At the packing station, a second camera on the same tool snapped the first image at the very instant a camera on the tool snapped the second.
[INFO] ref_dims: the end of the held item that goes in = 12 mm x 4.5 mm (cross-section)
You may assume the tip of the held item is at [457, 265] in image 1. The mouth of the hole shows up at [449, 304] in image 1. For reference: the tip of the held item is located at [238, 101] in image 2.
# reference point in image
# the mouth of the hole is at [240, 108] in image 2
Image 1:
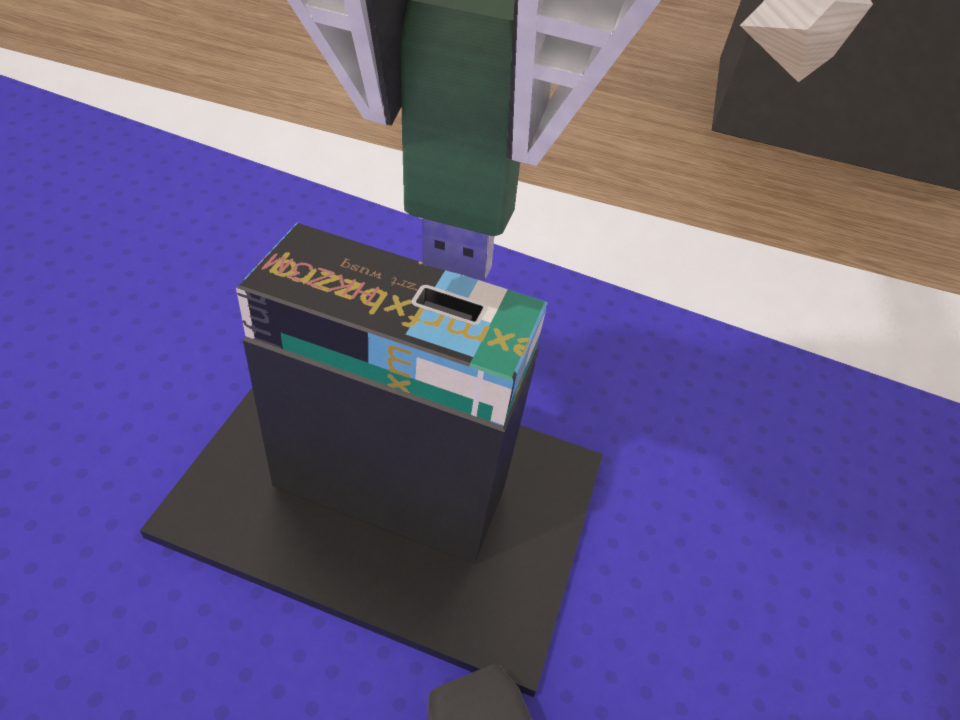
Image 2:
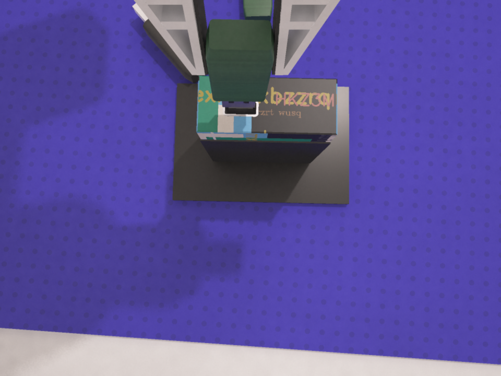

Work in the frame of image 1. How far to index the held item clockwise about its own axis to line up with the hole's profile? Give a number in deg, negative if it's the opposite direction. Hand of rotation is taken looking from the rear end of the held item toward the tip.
1
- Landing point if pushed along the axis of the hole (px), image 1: [452, 303]
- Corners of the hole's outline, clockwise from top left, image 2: [225, 101], [256, 102], [256, 114], [224, 114]
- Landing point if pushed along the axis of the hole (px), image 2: [239, 109]
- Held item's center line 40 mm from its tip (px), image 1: [467, 47]
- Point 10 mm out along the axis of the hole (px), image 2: [239, 99]
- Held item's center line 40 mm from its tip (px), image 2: [240, 47]
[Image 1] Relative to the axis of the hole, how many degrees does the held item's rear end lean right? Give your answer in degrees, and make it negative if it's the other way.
-3
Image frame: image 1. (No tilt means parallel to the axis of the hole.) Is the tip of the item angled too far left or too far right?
Too far right
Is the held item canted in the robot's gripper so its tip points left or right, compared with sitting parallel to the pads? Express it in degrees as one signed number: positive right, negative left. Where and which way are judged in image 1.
2
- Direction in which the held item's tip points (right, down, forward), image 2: [-0.04, 0.11, 0.99]
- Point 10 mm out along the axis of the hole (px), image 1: [453, 264]
